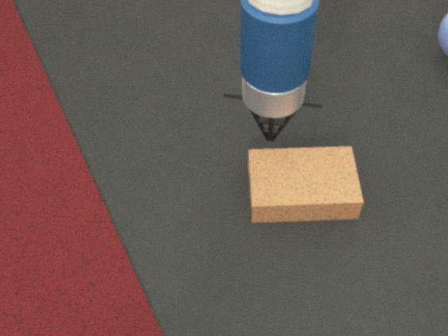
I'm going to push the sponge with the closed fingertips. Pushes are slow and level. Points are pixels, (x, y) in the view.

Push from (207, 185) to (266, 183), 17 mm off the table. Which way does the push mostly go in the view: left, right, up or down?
right

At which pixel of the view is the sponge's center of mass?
(302, 183)

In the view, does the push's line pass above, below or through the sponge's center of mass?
Through it

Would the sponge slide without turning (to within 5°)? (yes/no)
yes
